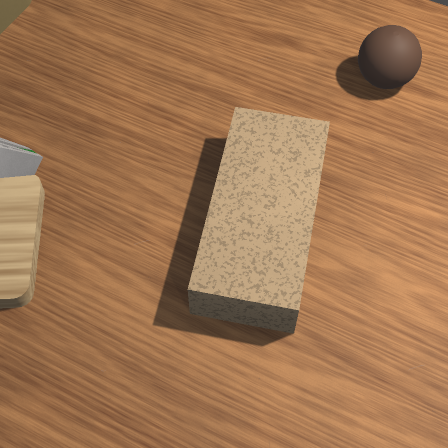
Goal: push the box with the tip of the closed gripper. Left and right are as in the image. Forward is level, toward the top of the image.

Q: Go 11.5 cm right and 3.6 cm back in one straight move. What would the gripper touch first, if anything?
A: Nothing
